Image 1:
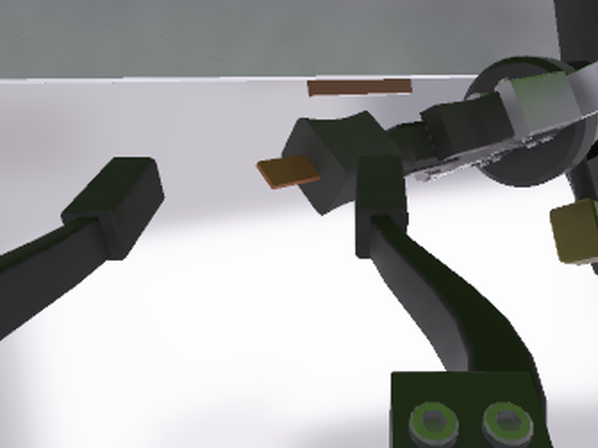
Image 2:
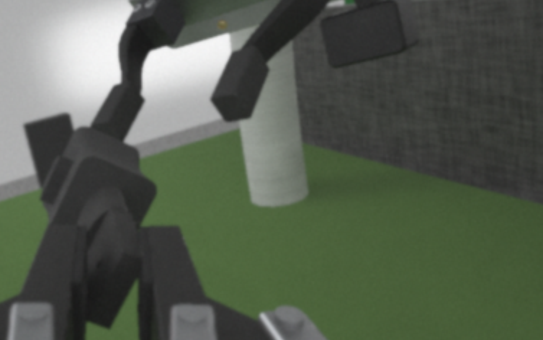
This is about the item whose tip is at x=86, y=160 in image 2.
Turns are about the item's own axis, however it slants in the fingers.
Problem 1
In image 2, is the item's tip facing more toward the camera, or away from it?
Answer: Away
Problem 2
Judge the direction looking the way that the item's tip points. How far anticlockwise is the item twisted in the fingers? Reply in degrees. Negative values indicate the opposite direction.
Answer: -25
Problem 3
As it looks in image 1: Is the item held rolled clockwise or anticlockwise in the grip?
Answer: Anticlockwise
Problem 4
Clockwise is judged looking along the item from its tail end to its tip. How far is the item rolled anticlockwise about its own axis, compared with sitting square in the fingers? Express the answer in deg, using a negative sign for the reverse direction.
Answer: -25
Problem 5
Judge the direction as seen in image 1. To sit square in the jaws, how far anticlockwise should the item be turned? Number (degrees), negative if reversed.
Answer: -25
